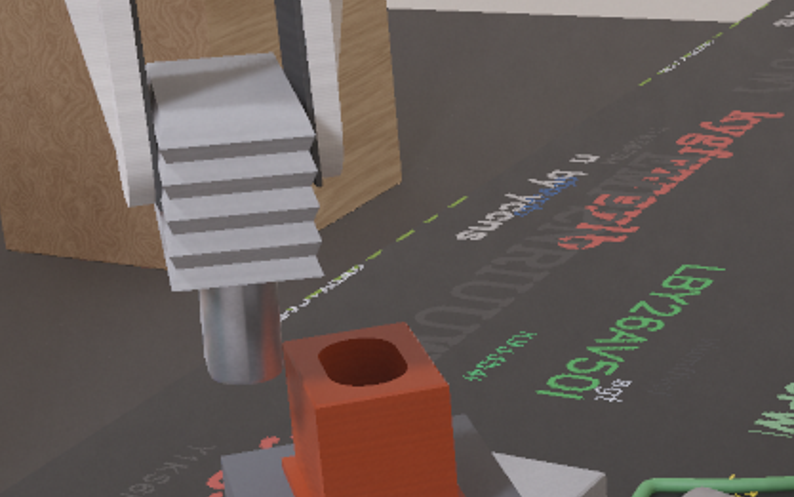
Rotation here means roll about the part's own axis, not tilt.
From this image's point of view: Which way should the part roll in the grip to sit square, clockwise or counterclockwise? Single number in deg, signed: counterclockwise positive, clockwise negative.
3
